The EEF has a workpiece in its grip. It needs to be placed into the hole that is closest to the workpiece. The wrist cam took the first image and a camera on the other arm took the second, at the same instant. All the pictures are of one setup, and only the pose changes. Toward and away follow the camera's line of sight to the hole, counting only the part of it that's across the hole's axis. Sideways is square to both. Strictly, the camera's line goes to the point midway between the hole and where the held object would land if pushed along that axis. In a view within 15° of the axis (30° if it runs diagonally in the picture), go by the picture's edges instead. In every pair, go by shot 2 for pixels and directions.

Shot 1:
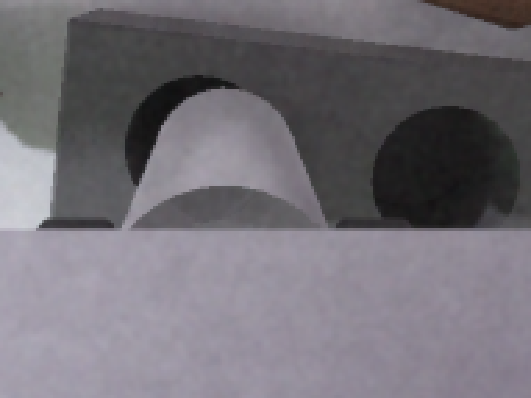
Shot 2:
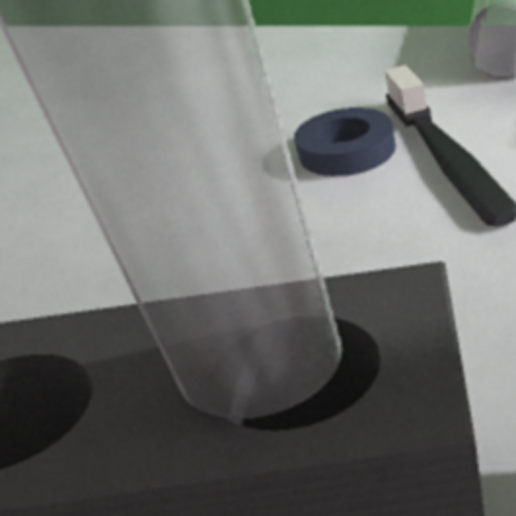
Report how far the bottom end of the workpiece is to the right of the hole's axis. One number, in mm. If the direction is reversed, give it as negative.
-5
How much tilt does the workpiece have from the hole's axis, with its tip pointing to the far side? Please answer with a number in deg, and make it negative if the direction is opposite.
0
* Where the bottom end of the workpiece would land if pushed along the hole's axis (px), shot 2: (264, 371)

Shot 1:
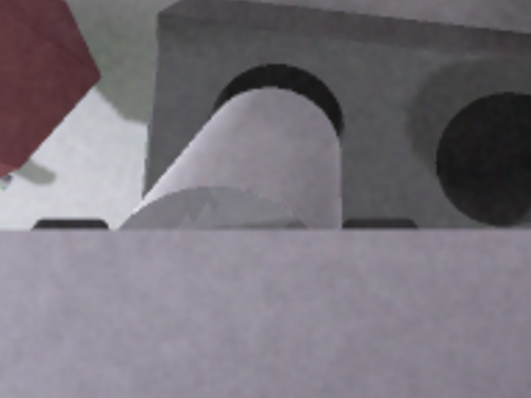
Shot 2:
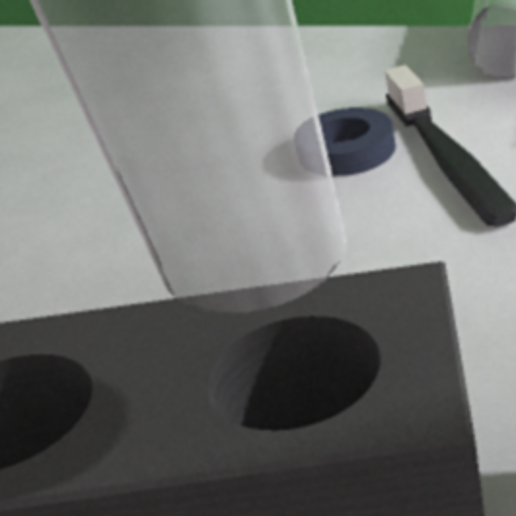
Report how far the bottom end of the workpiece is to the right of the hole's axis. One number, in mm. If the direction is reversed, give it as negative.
0
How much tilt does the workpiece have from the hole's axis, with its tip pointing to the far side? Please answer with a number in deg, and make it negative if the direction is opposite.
3
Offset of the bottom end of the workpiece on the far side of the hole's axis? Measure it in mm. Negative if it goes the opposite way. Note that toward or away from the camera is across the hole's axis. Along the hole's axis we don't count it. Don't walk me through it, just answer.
0
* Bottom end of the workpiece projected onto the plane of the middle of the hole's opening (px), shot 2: (293, 368)

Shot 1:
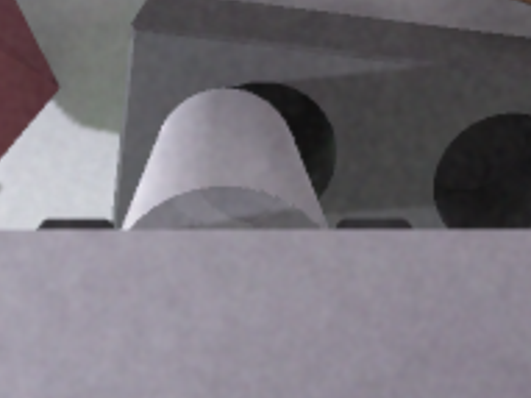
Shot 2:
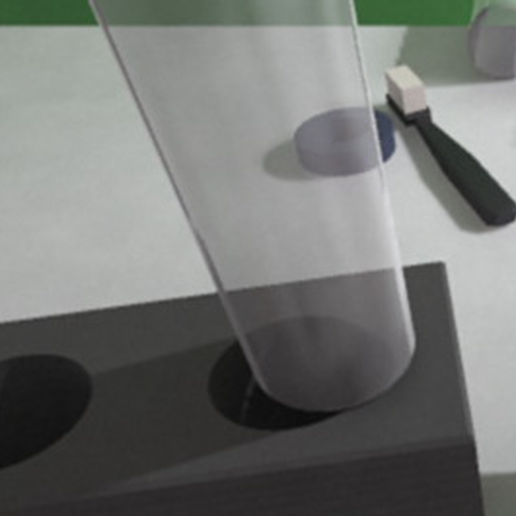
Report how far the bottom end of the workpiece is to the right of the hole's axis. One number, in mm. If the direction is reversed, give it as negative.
8
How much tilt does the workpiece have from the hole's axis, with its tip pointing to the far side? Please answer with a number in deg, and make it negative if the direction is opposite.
6
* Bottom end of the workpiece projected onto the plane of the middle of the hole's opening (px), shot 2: (336, 359)

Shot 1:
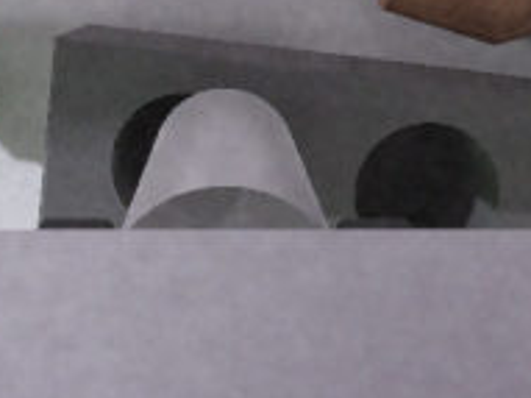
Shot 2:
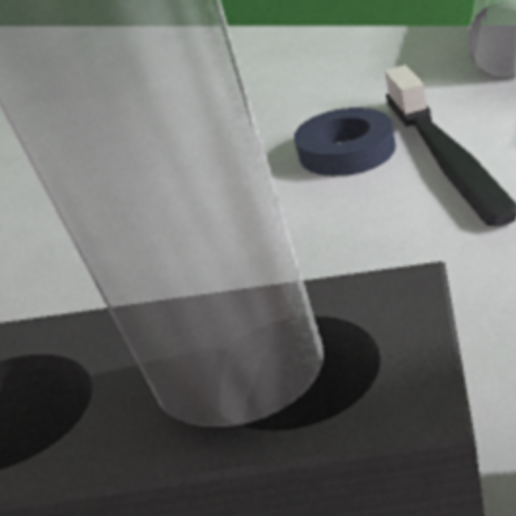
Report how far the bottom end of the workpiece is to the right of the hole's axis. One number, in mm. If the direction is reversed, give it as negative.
-9
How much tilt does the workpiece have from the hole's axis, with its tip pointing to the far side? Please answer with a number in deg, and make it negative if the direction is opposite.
0
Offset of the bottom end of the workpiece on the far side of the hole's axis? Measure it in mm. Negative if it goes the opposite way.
-1
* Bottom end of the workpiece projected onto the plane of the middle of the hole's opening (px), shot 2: (248, 389)

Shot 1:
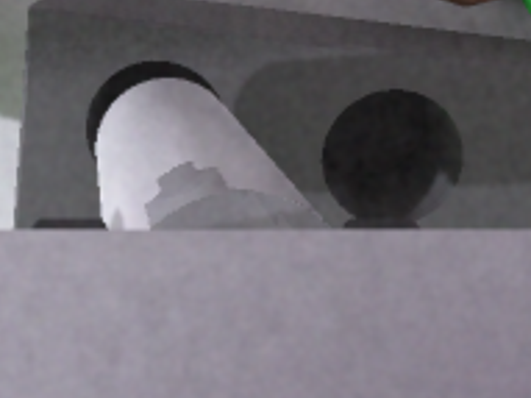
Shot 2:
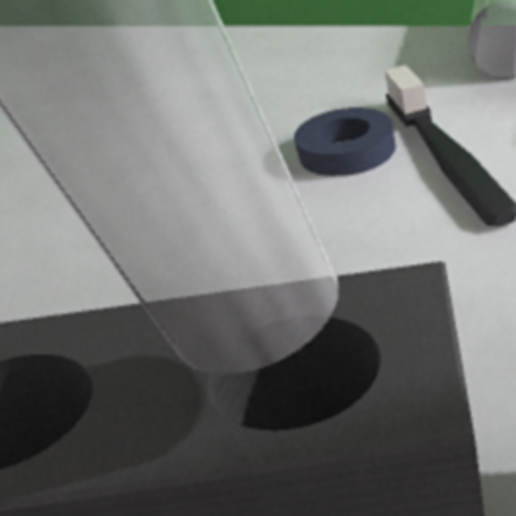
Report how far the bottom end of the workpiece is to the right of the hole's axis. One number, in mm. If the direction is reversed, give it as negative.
-3
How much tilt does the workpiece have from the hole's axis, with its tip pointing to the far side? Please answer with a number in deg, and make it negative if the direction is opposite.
2
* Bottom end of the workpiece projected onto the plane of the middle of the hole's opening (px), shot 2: (278, 371)
